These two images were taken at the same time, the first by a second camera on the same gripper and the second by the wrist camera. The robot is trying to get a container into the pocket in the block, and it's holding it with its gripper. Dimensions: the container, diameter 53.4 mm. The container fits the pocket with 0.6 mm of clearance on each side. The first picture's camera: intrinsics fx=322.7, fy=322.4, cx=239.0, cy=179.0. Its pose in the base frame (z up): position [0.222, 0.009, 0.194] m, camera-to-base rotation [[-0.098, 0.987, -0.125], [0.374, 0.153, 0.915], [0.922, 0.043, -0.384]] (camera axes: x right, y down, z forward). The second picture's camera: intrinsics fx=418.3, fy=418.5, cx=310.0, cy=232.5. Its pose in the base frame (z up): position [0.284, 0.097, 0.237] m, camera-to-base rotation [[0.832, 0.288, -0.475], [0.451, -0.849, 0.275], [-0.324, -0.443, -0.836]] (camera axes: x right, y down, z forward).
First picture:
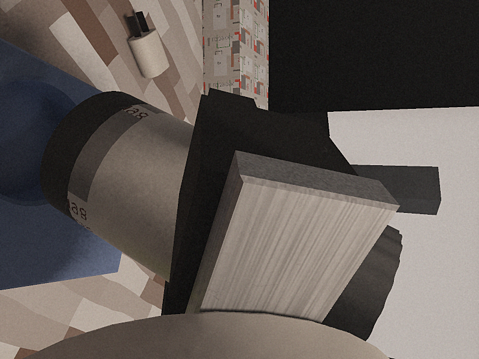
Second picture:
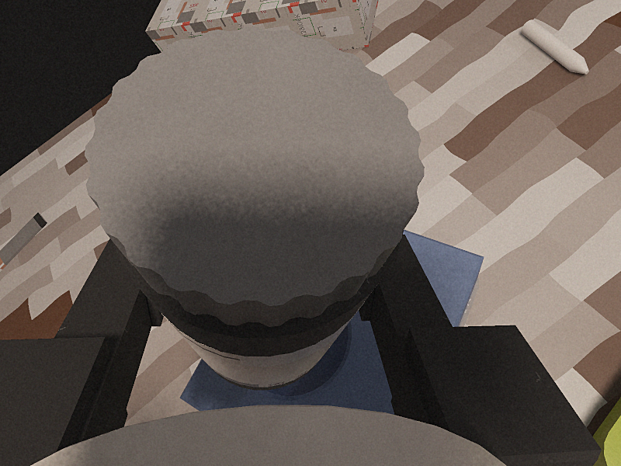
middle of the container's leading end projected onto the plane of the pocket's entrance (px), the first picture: (38, 144)
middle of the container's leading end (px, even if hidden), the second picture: (264, 318)
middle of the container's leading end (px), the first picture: (98, 152)
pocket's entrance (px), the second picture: (290, 333)
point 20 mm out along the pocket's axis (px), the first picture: (72, 146)
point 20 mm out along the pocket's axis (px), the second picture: (276, 324)
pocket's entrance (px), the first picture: (41, 142)
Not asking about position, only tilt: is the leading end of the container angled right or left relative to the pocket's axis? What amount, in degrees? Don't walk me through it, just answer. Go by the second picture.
20 degrees left
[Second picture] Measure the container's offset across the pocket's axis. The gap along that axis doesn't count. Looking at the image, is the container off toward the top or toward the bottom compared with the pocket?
It's off toward the bottom of the image.
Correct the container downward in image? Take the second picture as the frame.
No
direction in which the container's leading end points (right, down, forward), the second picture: [-0.10, 0.42, 0.90]
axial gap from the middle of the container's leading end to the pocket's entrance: 37 mm
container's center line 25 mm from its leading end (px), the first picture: (146, 179)
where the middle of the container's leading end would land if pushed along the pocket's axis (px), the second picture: (291, 337)
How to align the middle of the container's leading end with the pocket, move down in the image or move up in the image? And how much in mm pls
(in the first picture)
1 mm up
